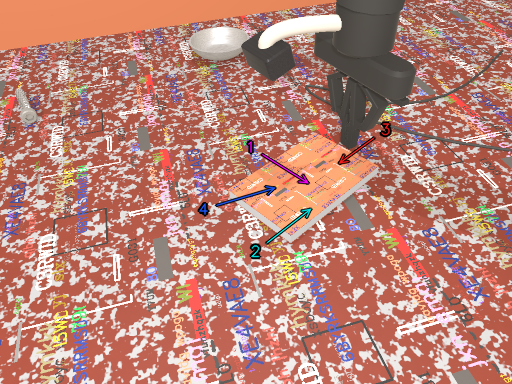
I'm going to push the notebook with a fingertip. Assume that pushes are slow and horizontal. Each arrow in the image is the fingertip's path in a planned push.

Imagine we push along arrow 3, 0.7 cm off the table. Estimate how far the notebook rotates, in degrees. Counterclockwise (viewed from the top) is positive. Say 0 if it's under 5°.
0
